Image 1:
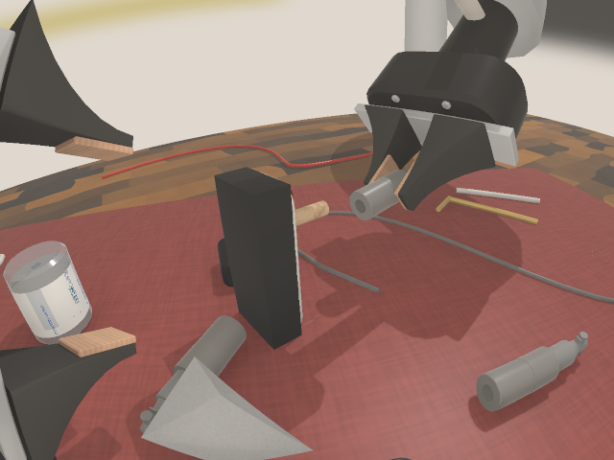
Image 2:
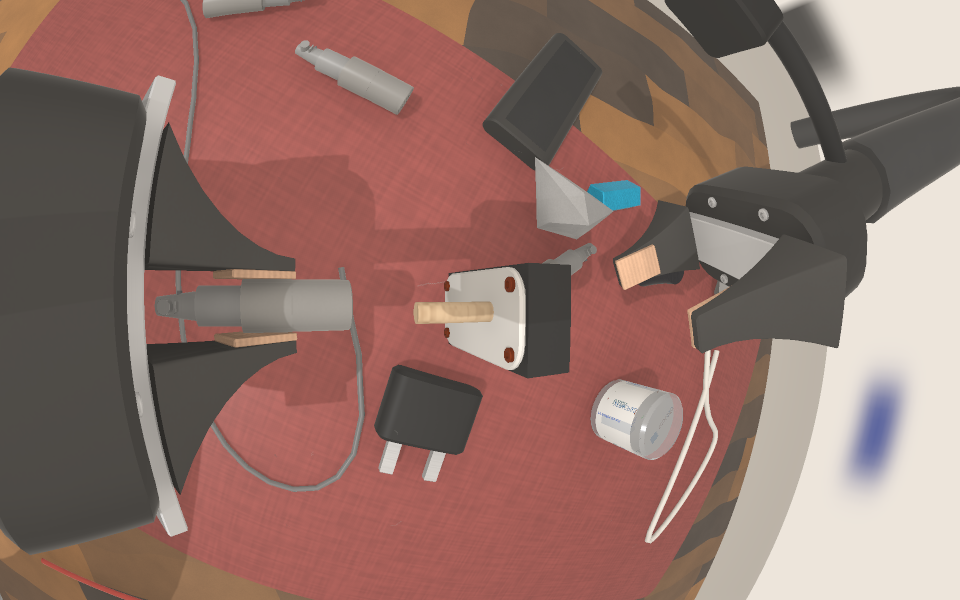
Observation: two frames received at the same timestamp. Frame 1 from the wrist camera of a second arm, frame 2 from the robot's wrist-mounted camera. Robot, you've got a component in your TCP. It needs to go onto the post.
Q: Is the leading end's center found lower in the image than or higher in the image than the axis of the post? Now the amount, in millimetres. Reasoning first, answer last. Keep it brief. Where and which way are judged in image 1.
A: Leading end at [360, 206], post at [324, 207]
Gap along the axis ≈ 21.0 mm
Pushed straight on, it lands at [328, 218]
Its miss has a component of 11.5 px toward the bottom of the picture
Scale that way ≈ 2.18 px/mm
Offset = 11.5 / 2.18 = 5.3 mm
=> Lower, 5.3 mm
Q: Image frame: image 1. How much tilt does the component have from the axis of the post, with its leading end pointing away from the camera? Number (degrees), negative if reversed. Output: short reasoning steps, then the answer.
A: Leading end at [360, 206]
30 mm back along its center line: [397, 185]
If it were straight, that would be at [398, 192]
The difference has a component of 2.6 px nearer to the camera
At about 1.34 px/mm, that's 2.6 / 1.34 = 1.9 mm
Its back end leans asin(1.9 / 30) = 4° that way, so its leading end points further from the camera
=> 4
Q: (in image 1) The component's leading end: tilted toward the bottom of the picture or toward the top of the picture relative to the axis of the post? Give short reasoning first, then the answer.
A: Leading end at [360, 206]
30 mm back along its center line: [397, 185]
If it were straight, that would be at [398, 192]
The difference has a component of 6.5 px toward the top of the picture
At about 1.82 px/mm, that's 6.5 / 1.82 = 3.6 mm
Its back end leans asin(3.6 / 30) = 7° that way, so its leading end points toward the bottom of the picture
=> Down
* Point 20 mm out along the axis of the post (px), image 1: [355, 196]
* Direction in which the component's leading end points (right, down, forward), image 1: [-0.78, 0.43, -0.46]
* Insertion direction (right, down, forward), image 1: [-0.80, 0.31, -0.52]
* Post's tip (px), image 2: [416, 313]
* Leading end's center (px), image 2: [348, 304]
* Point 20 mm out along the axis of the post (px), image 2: [352, 313]
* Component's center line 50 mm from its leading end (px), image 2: [193, 306]
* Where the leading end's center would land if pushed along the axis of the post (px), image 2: [412, 304]
